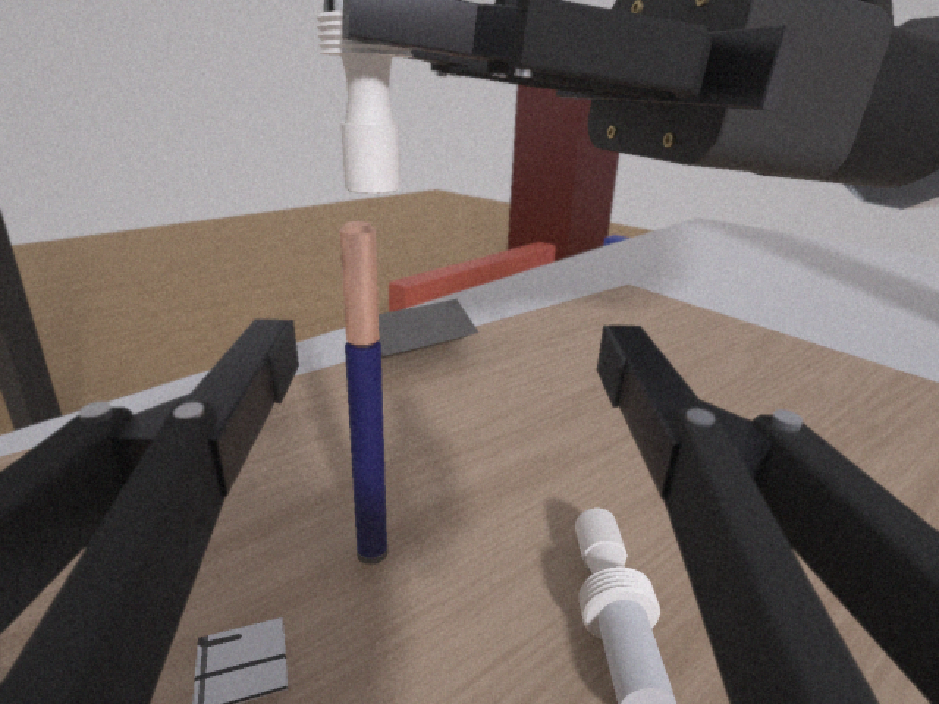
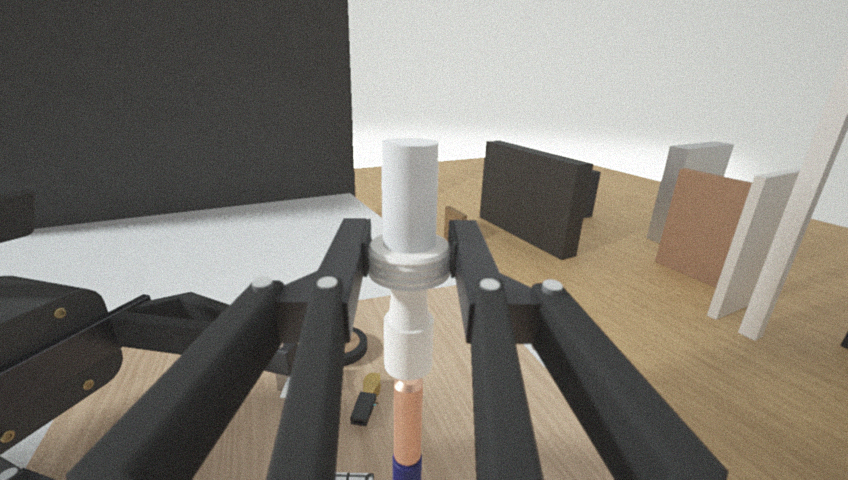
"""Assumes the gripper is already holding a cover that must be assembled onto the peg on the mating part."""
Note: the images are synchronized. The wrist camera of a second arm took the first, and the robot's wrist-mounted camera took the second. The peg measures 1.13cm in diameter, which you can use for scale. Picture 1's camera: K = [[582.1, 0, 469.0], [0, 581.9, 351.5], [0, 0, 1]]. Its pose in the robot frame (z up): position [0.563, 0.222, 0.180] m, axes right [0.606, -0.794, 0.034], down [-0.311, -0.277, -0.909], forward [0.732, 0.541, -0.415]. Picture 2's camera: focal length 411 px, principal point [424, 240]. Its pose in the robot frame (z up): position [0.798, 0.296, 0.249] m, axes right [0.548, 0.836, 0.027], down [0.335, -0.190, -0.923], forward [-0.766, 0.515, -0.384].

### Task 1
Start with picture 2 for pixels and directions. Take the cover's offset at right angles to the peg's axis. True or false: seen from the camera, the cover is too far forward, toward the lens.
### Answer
True

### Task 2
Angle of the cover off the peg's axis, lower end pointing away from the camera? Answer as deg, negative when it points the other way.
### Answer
-0.8

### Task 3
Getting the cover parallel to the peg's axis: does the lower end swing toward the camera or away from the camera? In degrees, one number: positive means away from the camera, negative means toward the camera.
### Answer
0.8

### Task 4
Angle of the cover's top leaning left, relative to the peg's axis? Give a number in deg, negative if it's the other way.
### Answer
0.3
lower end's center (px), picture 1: [372, 188]
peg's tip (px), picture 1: [357, 223]
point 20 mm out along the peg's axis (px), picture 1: [354, 158]
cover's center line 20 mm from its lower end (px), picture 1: [369, 120]
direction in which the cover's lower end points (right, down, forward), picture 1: [-0.02, 0.91, 0.42]
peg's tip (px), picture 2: [408, 378]
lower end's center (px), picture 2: [408, 364]
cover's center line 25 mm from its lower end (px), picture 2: [409, 304]
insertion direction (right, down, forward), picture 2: [-0.03, 0.92, 0.38]
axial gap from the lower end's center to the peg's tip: 10.9 mm
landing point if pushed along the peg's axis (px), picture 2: [408, 388]
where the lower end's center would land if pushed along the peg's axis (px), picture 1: [374, 223]

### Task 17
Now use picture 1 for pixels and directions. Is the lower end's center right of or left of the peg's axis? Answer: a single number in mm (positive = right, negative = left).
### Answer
5.3

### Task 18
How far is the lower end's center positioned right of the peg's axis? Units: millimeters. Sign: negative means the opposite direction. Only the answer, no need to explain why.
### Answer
5.3
